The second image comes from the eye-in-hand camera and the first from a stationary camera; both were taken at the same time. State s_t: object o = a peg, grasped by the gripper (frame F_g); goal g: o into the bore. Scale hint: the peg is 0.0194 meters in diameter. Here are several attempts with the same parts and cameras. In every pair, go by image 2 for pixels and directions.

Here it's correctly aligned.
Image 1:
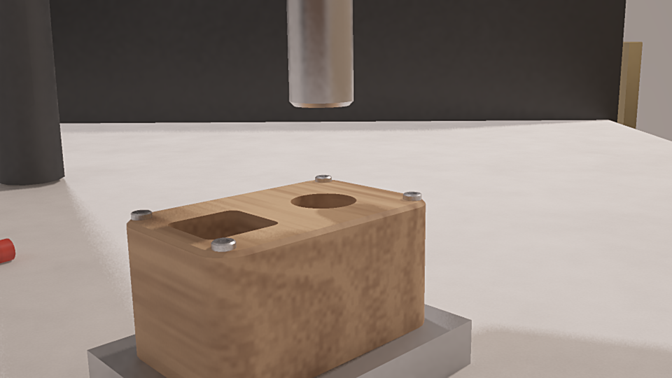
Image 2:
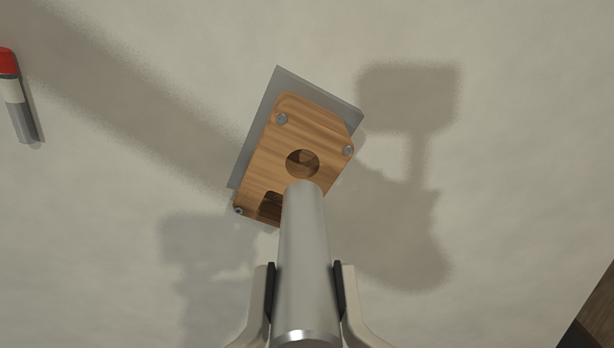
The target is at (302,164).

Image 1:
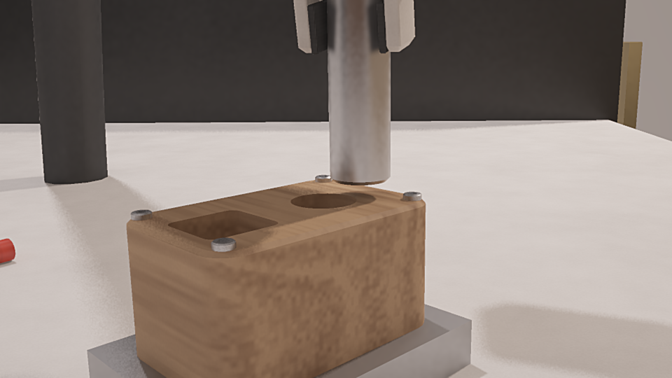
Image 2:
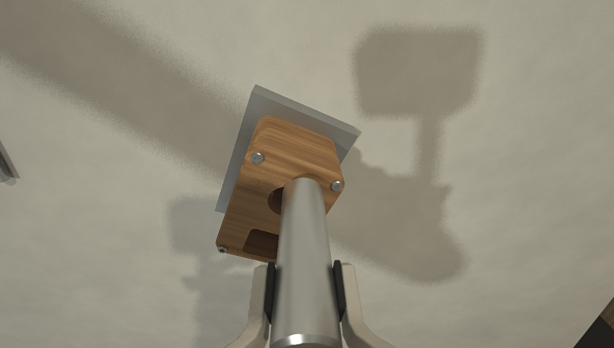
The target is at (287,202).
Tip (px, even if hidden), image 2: (302,192)
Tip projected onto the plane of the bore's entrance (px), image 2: (302,186)
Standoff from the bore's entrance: 5.0 mm

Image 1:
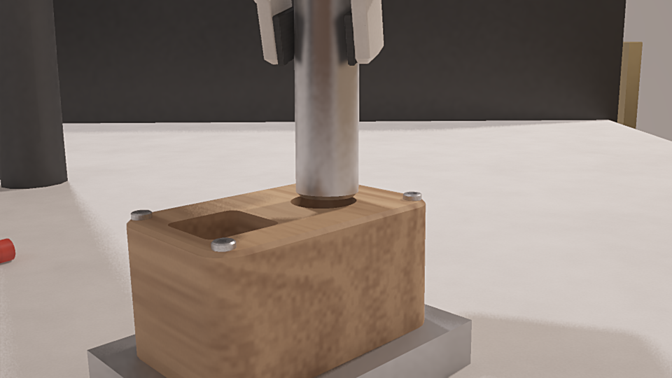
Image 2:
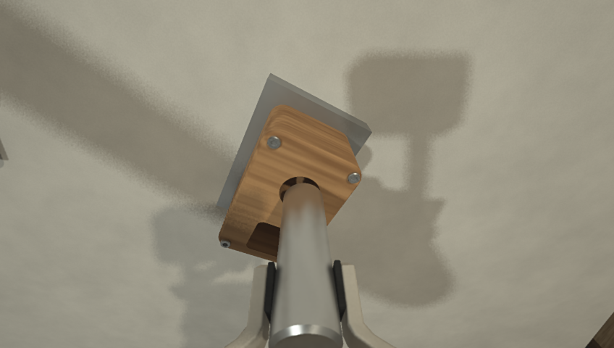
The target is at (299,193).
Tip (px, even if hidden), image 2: (303,198)
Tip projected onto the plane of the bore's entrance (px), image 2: (303,195)
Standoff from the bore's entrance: 2.1 mm

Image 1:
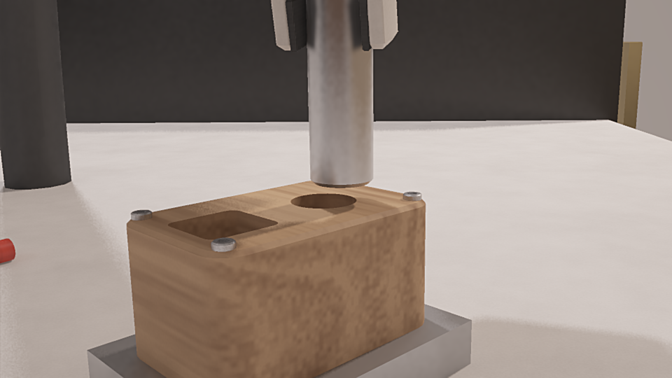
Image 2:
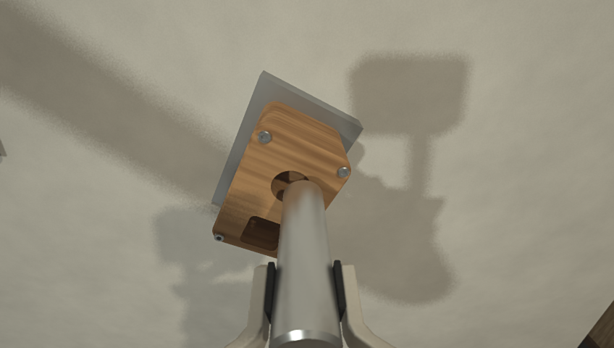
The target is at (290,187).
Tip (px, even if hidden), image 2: (303,195)
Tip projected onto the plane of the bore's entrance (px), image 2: (302,187)
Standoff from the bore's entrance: 6.1 mm

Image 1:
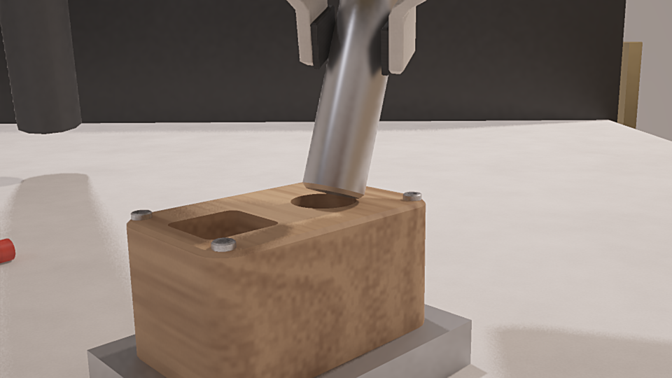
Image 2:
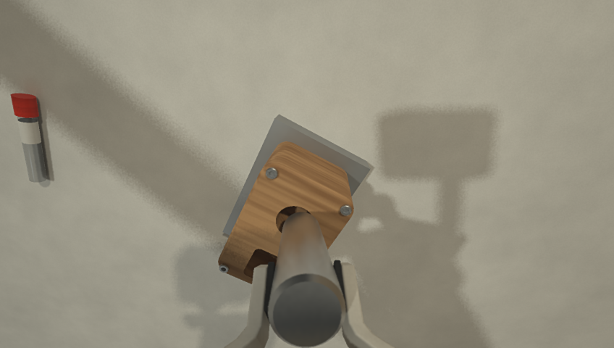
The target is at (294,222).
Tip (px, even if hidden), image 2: (301,229)
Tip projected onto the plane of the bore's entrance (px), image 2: (301,226)
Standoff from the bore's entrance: 3.0 mm

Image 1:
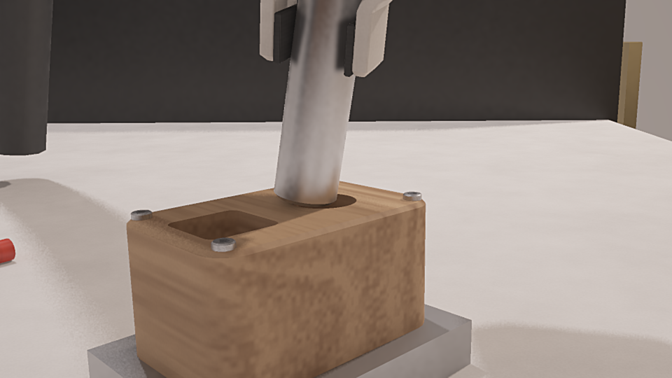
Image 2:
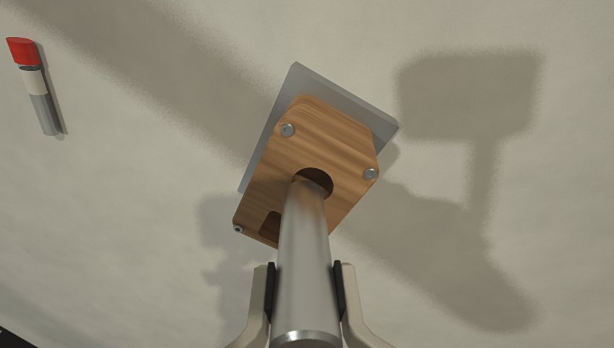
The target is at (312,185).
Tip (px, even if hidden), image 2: (303,195)
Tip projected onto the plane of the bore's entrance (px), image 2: (303,193)
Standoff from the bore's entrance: 1.5 mm
